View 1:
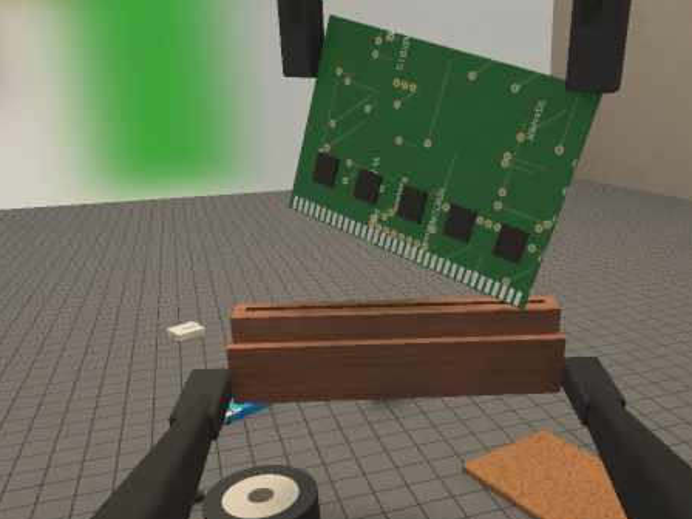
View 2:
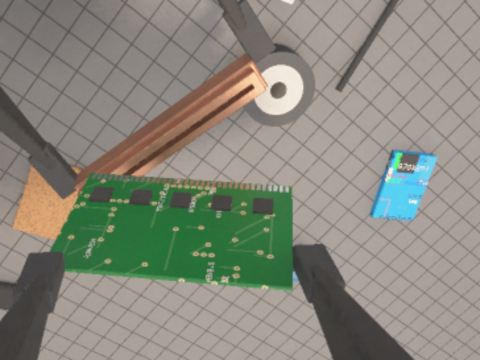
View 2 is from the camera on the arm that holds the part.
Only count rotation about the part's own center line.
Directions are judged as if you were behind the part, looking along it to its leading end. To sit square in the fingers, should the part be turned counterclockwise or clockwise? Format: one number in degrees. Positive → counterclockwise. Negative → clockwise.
-2
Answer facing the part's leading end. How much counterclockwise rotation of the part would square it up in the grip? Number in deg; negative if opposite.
2
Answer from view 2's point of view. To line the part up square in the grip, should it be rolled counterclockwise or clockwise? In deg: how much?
clockwise, 2°
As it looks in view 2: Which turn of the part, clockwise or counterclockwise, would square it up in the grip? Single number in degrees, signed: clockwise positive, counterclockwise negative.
2
